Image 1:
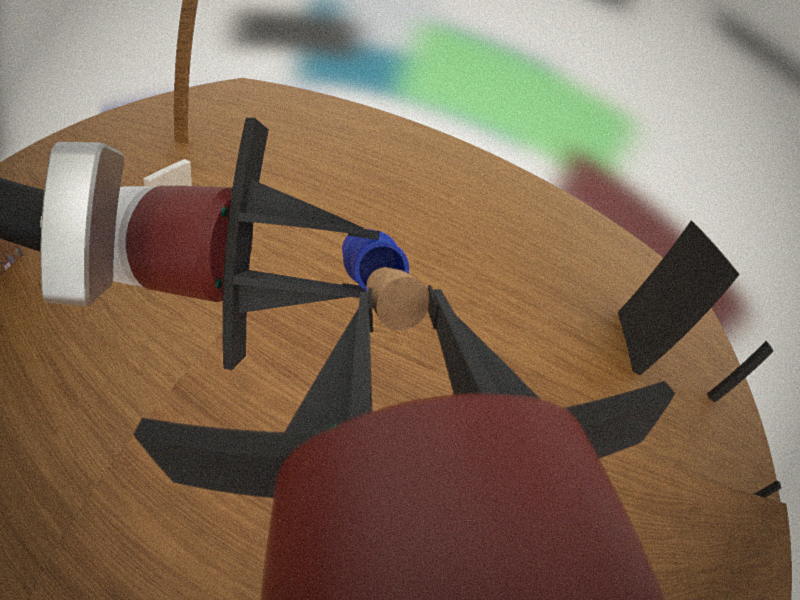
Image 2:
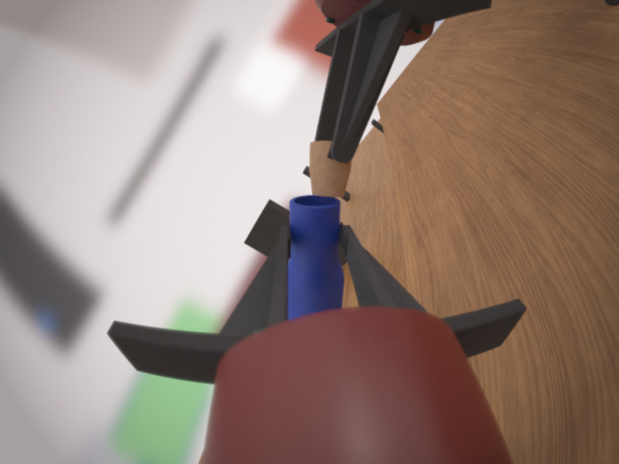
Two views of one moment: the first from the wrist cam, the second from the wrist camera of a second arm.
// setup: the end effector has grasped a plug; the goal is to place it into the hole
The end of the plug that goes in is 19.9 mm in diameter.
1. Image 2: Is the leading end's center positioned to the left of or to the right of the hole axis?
Right
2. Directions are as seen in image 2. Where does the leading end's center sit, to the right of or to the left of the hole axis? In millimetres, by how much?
6.2 mm right
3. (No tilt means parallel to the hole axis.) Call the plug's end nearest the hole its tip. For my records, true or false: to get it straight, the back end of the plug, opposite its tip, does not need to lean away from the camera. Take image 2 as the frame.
True
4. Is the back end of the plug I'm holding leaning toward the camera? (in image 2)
No.
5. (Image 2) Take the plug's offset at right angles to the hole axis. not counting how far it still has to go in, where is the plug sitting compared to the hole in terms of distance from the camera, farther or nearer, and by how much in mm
farther, 2.1 mm
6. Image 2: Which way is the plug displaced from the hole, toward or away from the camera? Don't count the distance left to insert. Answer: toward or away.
away
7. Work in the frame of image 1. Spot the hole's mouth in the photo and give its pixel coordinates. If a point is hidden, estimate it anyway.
(382, 269)
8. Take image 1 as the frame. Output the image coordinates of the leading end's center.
(383, 284)
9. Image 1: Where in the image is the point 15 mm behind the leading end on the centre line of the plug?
(395, 295)
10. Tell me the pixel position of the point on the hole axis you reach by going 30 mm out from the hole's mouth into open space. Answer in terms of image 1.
(393, 281)
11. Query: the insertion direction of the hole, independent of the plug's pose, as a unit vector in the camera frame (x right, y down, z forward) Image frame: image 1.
[-0.17, -0.22, 0.96]
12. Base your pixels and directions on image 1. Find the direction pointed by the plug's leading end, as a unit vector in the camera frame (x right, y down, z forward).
[-0.33, -0.32, 0.89]
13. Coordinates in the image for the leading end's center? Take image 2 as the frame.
(327, 195)
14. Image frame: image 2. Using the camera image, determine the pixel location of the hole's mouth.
(315, 200)
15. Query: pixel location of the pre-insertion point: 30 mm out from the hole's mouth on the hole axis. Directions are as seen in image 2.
(314, 137)
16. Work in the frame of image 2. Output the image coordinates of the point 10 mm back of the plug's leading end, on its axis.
(329, 175)
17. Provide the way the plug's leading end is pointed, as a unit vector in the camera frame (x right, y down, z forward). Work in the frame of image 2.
[-0.07, 0.98, 0.18]
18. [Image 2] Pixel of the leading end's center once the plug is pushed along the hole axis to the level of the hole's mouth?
(327, 199)
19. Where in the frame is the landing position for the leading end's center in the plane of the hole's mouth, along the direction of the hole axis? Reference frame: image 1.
(383, 283)
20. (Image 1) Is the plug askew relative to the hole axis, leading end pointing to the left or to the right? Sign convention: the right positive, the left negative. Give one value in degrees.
-10
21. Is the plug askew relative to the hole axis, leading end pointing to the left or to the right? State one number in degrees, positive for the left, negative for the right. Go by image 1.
10
